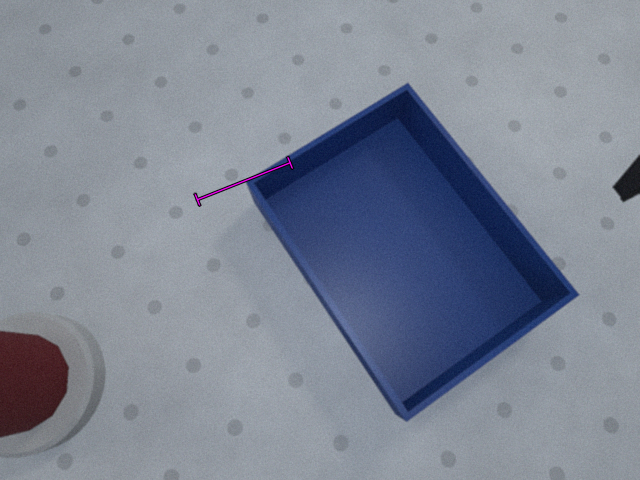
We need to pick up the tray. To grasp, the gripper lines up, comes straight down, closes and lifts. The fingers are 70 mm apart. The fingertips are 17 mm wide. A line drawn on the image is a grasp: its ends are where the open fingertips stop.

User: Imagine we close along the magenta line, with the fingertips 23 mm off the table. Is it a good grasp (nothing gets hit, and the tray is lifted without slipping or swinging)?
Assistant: No
